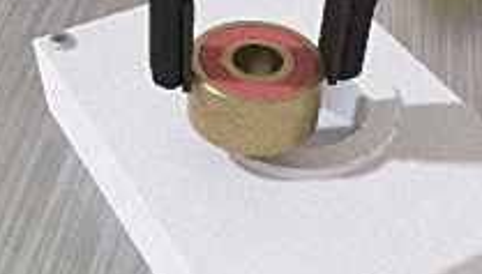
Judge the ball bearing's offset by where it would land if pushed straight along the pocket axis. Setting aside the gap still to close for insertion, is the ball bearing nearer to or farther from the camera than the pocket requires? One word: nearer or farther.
nearer

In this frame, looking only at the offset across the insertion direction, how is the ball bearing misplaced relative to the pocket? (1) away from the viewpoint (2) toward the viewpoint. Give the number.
2

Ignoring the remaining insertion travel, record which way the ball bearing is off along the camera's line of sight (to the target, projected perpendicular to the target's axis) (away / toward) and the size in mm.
Toward, 9 mm

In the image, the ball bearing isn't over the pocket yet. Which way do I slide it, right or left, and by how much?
Right, 11 mm

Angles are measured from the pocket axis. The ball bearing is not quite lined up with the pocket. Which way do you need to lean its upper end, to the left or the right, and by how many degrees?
To the left, 5°

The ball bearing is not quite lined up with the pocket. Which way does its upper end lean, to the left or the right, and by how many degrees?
To the right, 5°
